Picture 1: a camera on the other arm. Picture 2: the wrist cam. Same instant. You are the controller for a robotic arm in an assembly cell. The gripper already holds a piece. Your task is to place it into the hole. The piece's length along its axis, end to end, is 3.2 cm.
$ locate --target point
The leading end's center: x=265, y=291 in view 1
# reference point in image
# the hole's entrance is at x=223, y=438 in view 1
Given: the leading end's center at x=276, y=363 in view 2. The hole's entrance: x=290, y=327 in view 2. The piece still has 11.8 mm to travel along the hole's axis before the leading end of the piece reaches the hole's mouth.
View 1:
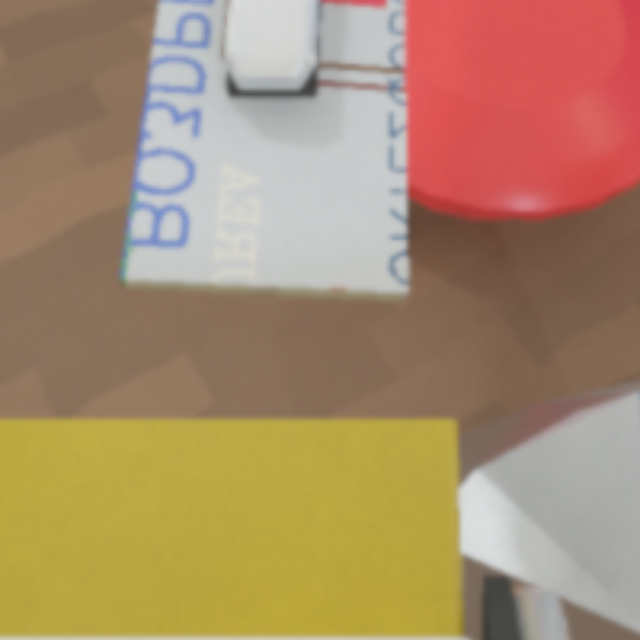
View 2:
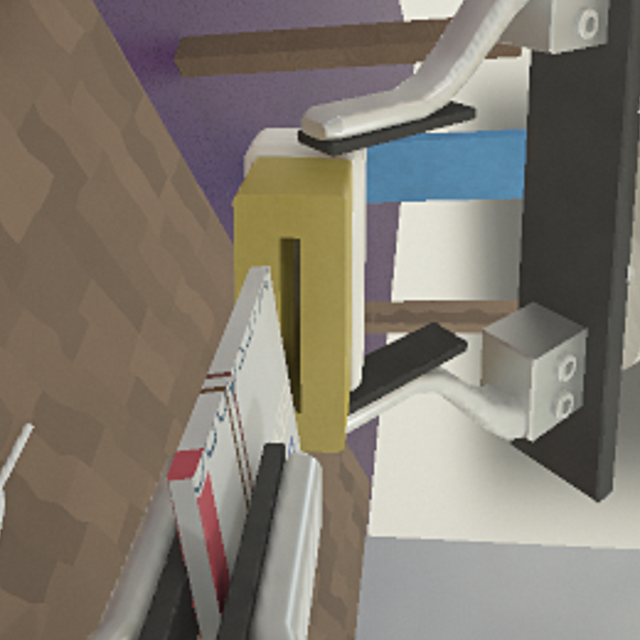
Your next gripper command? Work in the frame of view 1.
Twist the piece 9° clockwise, as seen from its rear end. Move the piece 2.5 mm left. Then push it straight in.
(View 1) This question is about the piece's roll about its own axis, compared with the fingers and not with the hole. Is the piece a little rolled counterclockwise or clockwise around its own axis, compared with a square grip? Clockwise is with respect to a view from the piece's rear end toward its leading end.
counterclockwise
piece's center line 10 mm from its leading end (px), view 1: x=272, y=182
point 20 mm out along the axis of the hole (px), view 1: x=242, y=202
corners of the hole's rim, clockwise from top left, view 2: x=279, y=237, x=300, y=238, x=301, y=412, x=281, y=412
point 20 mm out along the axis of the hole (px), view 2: x=263, y=432
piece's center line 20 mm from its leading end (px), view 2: x=241, y=496
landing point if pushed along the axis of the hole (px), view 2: x=291, y=308
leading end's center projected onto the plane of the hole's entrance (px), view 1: x=255, y=438
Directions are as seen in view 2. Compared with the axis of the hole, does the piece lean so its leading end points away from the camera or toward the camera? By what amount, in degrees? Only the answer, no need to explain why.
0°
